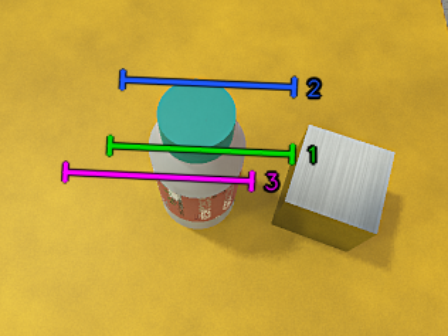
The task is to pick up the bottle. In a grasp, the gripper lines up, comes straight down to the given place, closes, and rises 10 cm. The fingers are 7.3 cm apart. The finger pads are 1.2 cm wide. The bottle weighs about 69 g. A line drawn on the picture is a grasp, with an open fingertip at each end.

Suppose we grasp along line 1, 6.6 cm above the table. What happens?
It's held firmly, and lifts cleanly.
